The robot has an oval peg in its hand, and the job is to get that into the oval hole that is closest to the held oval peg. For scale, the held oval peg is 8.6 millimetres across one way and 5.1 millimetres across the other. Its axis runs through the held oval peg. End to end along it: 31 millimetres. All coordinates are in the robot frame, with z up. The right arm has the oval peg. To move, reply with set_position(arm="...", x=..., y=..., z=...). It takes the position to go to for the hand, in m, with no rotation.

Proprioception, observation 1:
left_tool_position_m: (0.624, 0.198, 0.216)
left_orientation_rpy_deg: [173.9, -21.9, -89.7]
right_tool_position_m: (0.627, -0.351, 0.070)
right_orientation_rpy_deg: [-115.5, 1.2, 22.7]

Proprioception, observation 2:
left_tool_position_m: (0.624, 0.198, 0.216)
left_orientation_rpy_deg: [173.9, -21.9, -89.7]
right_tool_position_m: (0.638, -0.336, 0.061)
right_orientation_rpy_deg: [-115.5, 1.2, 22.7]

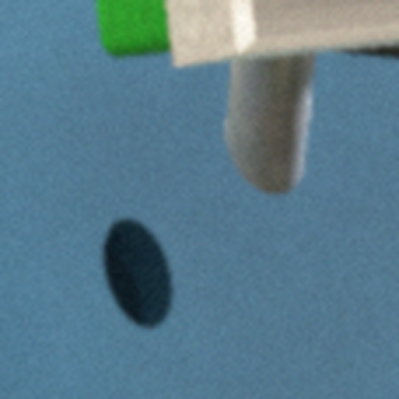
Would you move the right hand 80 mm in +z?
set_position(arm="right", x=0.638, y=-0.336, z=0.141)
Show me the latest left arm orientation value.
[173.9, -21.9, -89.7]
